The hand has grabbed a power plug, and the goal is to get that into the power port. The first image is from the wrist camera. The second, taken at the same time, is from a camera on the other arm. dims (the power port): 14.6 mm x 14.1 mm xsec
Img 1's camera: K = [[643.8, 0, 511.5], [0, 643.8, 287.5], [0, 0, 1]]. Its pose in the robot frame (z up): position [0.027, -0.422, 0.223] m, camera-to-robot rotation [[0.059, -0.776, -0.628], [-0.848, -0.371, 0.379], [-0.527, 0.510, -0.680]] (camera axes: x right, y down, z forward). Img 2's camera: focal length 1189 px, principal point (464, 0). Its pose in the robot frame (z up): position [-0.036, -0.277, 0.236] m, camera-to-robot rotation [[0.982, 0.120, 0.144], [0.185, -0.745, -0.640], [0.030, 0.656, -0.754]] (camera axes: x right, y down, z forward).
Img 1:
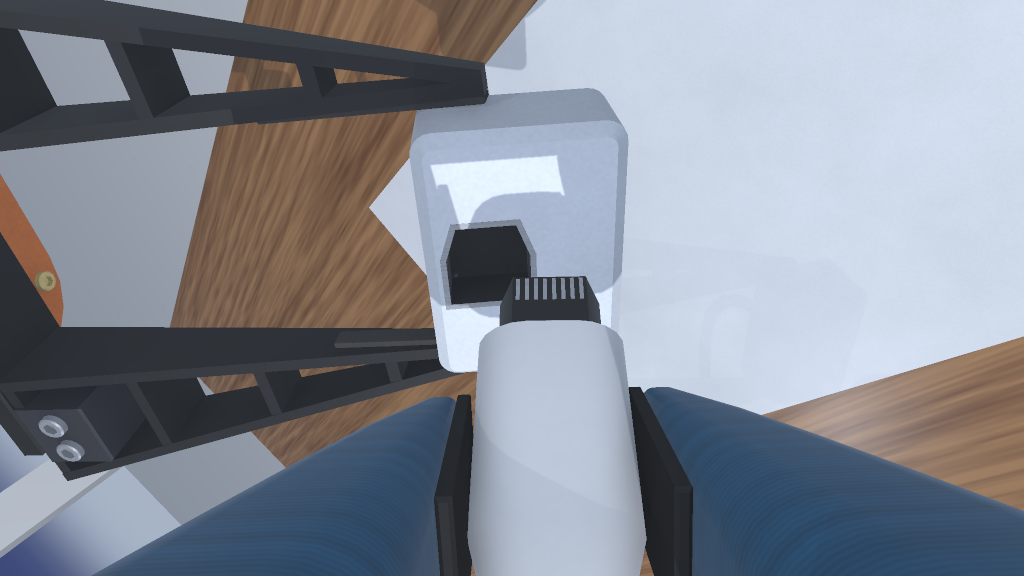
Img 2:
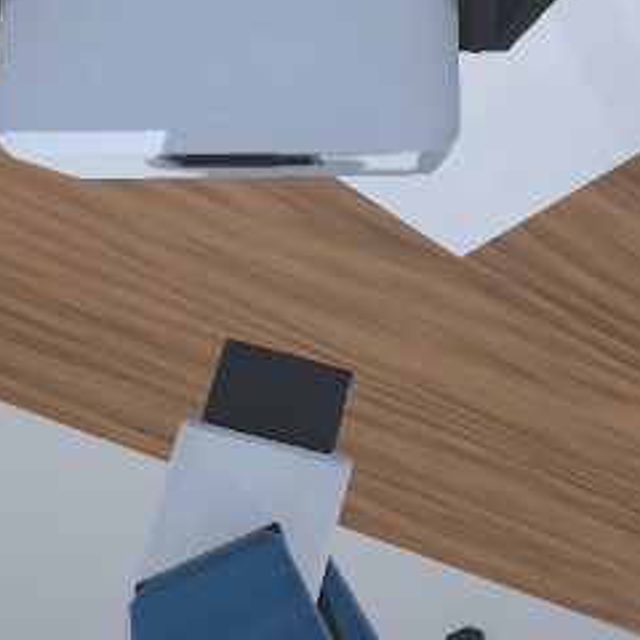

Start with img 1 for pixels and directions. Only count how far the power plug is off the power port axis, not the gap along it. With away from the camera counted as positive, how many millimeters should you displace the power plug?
4.5 mm
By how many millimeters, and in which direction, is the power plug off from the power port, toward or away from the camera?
4.5 mm toward the camera
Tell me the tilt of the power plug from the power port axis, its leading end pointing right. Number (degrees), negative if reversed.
7
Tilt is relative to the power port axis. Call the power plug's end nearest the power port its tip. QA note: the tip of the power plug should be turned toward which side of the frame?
Left
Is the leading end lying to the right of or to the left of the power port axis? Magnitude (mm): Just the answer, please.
Right, 8.2 mm
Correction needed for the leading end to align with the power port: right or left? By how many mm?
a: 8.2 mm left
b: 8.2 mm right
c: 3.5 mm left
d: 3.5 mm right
a
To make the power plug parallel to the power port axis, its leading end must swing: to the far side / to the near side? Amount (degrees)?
Far side, 15 deg
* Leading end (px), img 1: (549, 309)
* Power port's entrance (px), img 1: (488, 265)
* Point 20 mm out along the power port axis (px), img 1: (494, 339)
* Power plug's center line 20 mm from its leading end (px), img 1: (553, 442)
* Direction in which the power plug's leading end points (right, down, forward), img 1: [0.02, -0.75, 0.66]
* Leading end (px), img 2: (293, 356)
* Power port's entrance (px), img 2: (244, 160)
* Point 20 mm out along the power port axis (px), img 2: (239, 353)
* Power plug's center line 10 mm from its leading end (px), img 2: (267, 450)
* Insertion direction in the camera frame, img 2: [-0.02, -0.97, 0.23]
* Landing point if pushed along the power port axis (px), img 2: (296, 166)
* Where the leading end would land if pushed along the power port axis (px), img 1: (534, 235)
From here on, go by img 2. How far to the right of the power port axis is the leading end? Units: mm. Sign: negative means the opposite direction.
5.7
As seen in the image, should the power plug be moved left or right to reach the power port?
Left
